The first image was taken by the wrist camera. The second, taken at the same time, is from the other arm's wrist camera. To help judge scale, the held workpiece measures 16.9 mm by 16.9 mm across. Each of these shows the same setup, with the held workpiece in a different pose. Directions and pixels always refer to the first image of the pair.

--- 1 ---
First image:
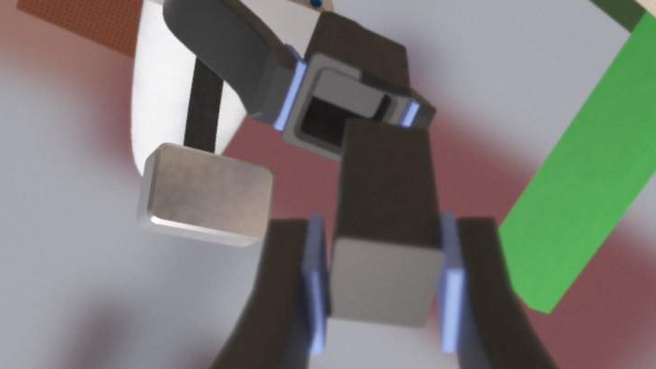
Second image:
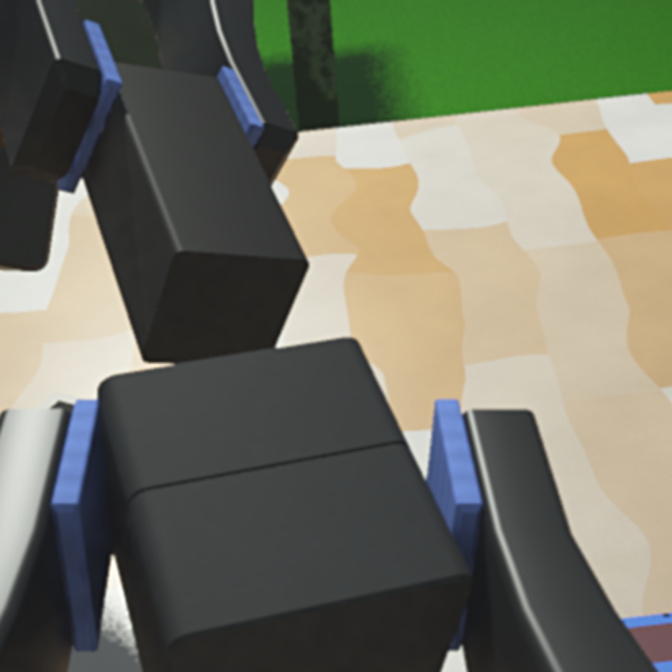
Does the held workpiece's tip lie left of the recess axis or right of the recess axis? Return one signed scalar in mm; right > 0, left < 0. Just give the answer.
+8.5

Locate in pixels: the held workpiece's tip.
(382, 159)

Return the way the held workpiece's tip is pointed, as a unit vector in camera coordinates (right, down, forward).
[-0.02, -0.63, 0.78]

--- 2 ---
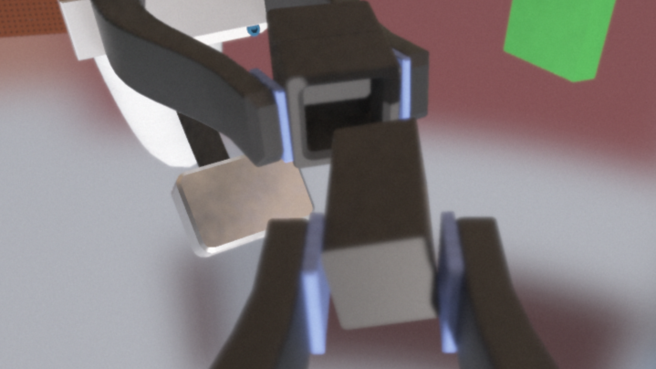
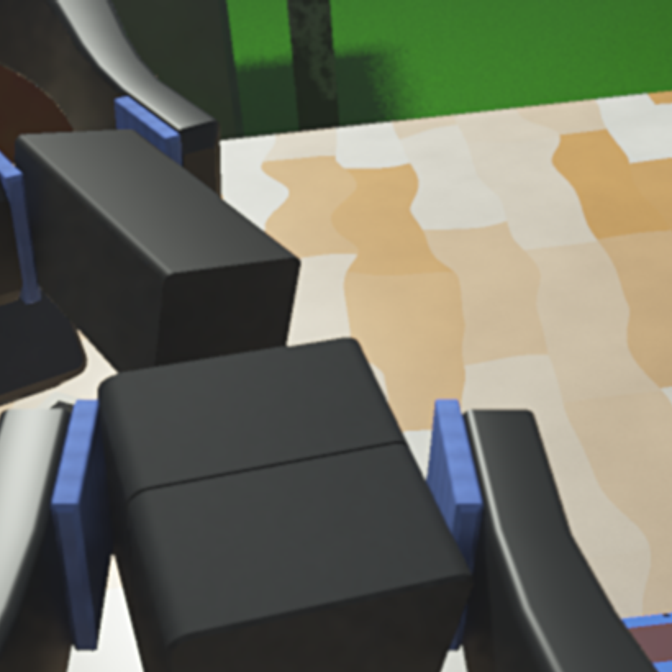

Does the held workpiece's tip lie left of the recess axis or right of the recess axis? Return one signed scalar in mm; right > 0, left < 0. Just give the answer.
+4.1

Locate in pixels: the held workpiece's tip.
(381, 159)

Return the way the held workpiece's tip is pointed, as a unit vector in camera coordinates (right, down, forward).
[-0.02, -0.63, 0.78]

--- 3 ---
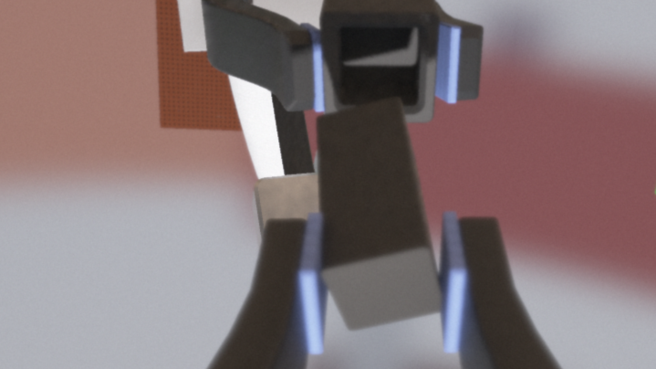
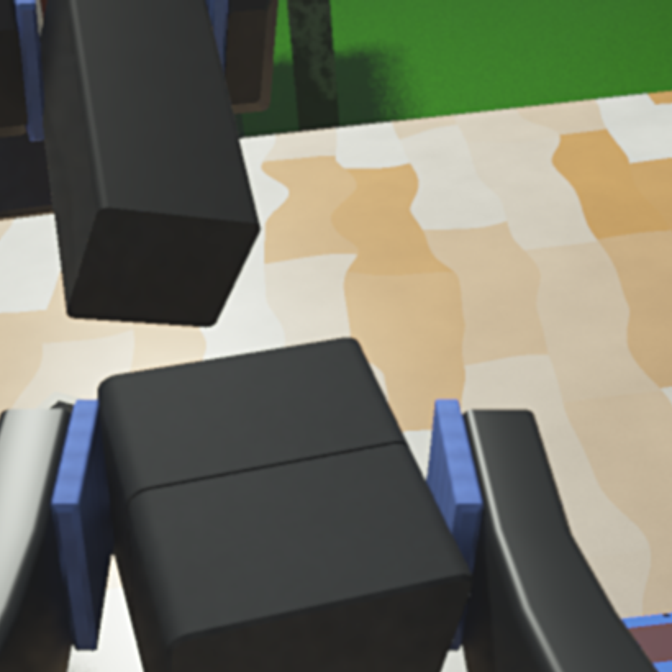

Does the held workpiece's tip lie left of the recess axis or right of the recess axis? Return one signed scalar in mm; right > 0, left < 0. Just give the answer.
-2.3

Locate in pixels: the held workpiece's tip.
(367, 140)

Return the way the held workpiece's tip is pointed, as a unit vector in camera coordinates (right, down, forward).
[-0.10, -0.74, 0.66]

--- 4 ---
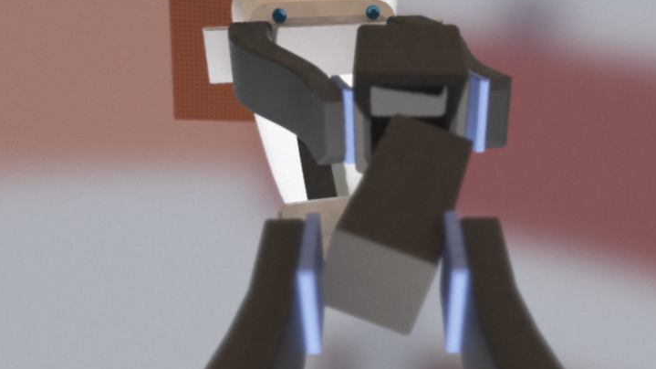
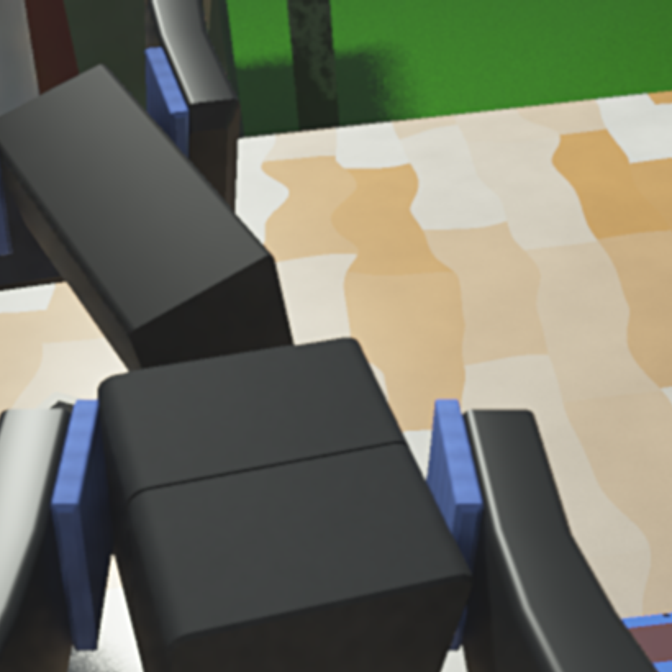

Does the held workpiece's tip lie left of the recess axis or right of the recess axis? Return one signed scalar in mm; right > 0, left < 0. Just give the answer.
+2.3

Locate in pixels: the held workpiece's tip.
(422, 161)

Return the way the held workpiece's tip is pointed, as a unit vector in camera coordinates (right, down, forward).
[0.24, -0.62, 0.75]

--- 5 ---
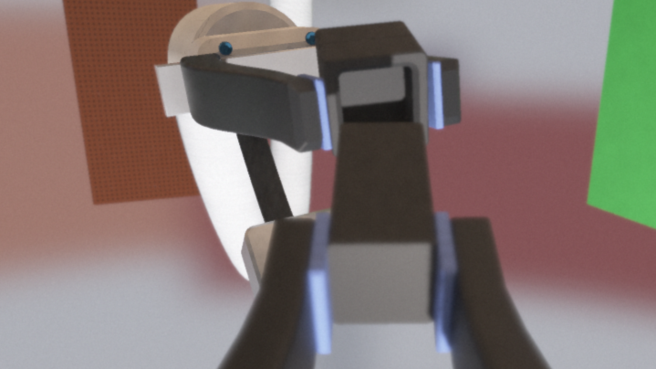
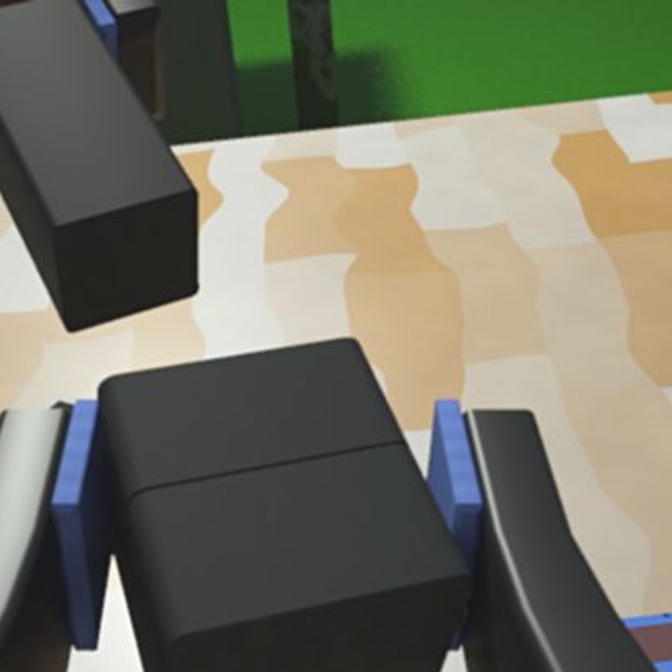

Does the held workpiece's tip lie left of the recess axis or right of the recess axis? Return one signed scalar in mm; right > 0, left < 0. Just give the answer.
-3.6

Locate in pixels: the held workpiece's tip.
(381, 159)

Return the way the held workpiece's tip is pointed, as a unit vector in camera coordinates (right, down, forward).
[-0.02, -0.63, 0.78]
